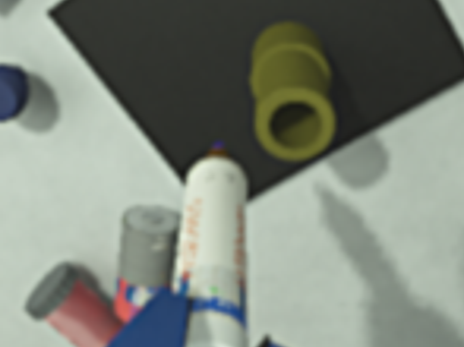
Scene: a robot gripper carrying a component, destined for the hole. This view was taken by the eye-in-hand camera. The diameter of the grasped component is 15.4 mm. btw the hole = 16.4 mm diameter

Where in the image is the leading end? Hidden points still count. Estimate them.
(219, 144)
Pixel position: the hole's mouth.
(295, 125)
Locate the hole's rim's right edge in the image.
(322, 125)
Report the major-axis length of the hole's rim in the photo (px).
54 px
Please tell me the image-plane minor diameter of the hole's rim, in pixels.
49 px
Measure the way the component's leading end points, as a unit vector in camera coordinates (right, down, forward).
[-0.05, -0.59, 0.81]
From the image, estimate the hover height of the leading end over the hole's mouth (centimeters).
1.1 cm
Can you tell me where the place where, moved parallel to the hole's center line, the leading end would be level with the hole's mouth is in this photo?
(221, 130)
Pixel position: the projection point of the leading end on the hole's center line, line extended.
(296, 139)
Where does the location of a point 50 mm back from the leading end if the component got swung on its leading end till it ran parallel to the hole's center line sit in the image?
(207, 233)
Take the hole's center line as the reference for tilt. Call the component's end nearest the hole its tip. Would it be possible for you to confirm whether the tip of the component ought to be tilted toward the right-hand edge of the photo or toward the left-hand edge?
It ought to be tilted toward the right-hand edge.
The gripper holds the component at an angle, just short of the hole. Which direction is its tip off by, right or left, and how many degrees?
Left, 2 degrees
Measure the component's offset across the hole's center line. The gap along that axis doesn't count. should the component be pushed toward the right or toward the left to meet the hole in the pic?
toward the right
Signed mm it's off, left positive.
23 mm
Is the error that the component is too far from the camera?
Yes
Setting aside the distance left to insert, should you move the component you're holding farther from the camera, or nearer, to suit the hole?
Nearer
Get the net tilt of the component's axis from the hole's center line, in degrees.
2°
